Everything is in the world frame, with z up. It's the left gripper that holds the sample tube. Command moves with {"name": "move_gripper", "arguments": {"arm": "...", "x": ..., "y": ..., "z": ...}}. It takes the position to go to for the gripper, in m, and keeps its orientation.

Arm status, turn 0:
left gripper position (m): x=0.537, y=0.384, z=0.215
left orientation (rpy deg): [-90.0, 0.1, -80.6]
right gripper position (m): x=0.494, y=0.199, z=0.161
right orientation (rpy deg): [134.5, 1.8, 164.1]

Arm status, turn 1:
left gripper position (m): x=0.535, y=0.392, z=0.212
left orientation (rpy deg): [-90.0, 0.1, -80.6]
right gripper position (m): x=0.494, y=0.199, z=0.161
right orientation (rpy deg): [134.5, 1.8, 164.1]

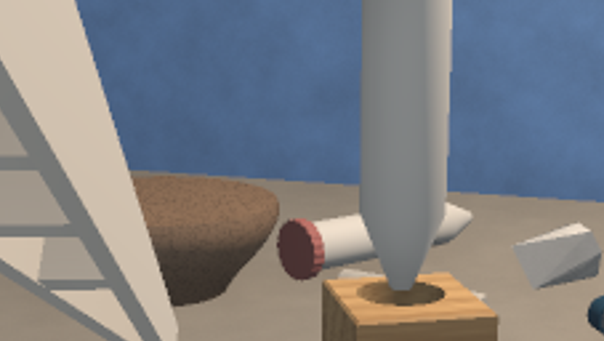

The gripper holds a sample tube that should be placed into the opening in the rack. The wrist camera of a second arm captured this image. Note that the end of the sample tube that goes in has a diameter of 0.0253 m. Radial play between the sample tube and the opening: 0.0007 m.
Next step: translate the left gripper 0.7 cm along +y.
{"name": "move_gripper", "arguments": {"arm": "left", "x": 0.535, "y": 0.399, "z": 0.212}}
